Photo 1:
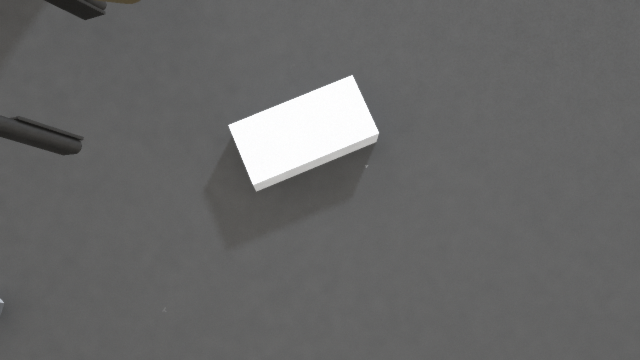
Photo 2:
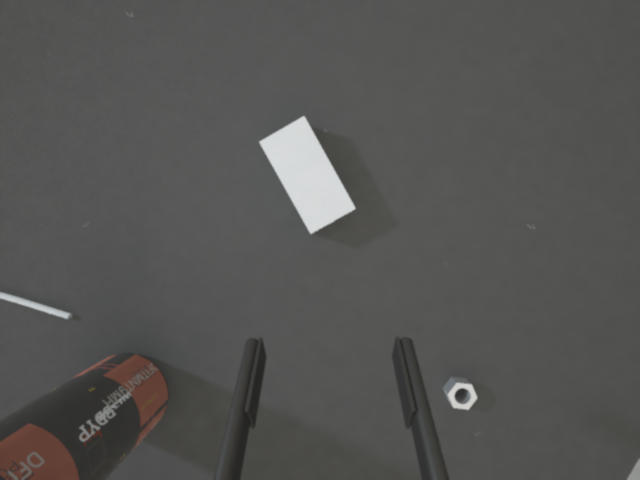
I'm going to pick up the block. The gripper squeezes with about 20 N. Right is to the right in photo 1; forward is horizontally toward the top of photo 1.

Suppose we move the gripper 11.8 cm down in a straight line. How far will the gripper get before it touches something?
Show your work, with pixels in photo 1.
Path of the gripper's tip: (84, 76) to (152, 149)
Height above the table: 11.4 cm to -0.5 cm
After 11.1 cm, a finger hits the table at (148, 101).
Answer: About 11.1 cm
